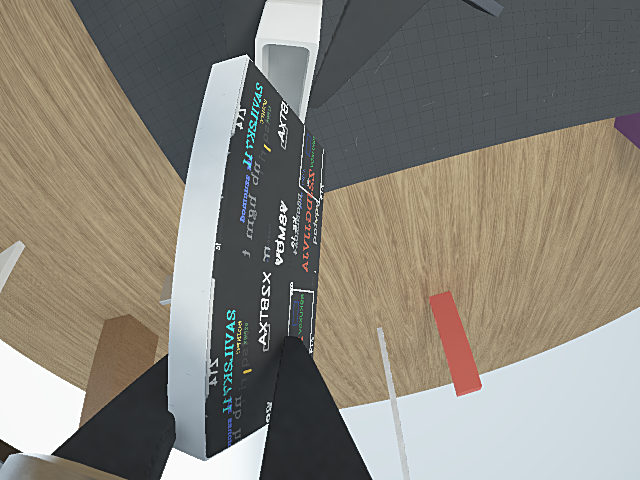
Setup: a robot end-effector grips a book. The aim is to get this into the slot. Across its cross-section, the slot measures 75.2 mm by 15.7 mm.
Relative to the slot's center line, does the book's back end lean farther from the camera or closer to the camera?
farther
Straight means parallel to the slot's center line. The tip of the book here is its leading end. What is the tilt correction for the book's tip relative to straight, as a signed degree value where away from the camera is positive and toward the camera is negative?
+6.2°
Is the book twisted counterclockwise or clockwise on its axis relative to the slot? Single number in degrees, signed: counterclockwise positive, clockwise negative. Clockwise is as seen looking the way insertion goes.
27.5
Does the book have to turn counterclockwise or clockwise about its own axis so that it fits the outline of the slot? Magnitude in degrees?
clockwise, 27.5°
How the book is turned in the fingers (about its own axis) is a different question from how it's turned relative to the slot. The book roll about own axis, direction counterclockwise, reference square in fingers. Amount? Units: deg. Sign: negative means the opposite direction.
19.7
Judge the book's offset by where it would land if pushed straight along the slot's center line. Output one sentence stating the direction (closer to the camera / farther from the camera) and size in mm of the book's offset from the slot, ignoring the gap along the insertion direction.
The book is 4.1 mm closer to the camera.
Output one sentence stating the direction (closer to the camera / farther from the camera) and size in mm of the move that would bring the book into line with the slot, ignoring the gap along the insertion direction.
Move it 4.1 mm farther from the camera.
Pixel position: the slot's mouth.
(280, 113)
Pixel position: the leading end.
(280, 115)
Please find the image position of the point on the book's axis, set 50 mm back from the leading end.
(266, 241)
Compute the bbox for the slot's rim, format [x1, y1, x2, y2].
[262, 43, 311, 158]
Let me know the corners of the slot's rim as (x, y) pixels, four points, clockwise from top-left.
(262, 43), (311, 47), (293, 158), (262, 156)
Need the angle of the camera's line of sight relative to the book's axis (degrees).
59.6°
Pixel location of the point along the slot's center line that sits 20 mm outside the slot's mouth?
(275, 154)
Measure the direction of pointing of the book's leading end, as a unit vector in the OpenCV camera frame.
[0.06, -0.98, 0.17]
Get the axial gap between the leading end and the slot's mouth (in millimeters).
4.5 mm
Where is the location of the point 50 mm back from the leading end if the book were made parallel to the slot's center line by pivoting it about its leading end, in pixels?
(266, 238)
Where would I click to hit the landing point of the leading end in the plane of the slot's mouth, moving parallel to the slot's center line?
(281, 107)
